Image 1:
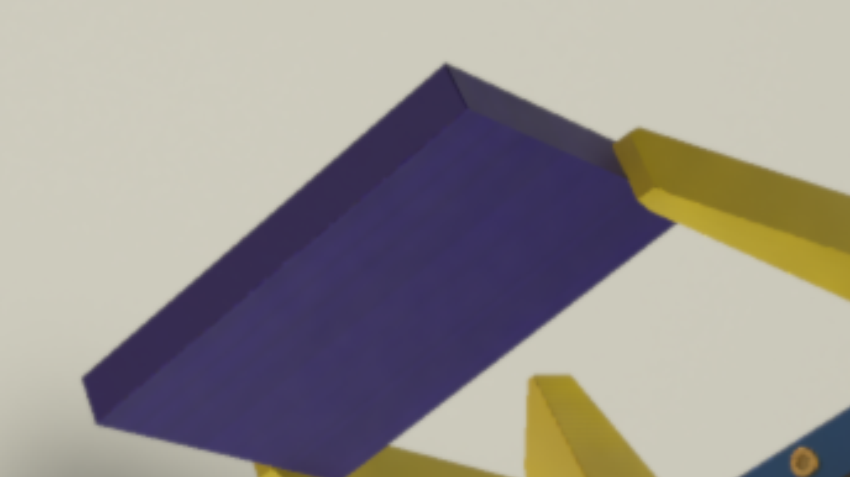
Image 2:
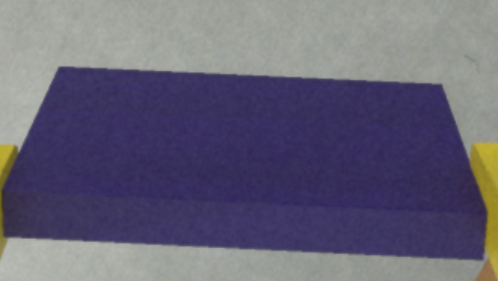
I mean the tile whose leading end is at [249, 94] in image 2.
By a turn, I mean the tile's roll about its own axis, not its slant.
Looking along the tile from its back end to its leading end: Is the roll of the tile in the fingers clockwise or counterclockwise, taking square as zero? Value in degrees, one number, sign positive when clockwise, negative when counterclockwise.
3
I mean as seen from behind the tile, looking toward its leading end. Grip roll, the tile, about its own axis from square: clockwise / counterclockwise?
clockwise
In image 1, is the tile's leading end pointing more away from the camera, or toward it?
toward
